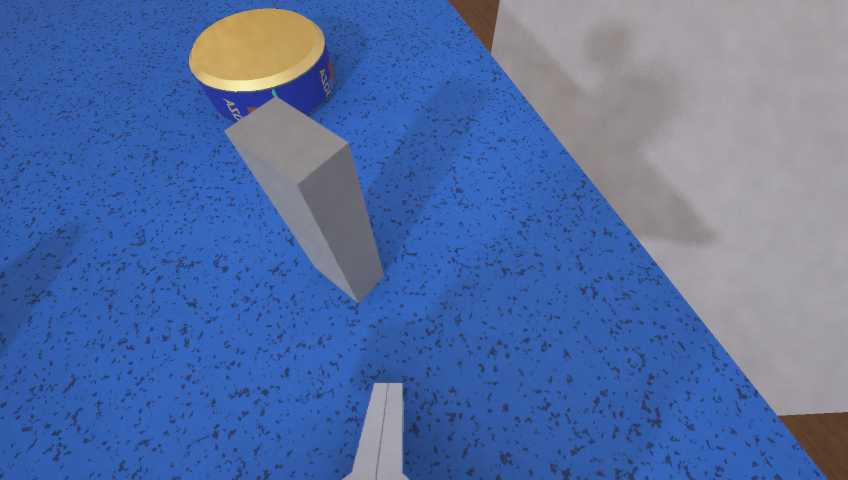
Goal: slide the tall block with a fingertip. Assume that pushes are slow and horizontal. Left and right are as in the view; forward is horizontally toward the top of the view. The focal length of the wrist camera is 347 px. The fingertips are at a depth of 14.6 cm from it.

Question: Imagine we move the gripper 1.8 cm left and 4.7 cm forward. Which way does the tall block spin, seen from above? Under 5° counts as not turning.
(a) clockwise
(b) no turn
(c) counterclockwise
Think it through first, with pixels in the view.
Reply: The push goes from (389, 394) to (356, 289).
In the view, it goes mostly up.
The center of mass is at (326, 224). Projected to the push's height, it's at (347, 267).
The push's line passes through the center of mass.
Pushing up, through the center of mass, slides it with almost no turn.
Answer: b

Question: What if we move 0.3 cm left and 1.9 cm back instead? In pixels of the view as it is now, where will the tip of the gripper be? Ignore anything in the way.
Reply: (377, 446)

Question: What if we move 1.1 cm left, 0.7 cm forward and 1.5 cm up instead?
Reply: (358, 370)
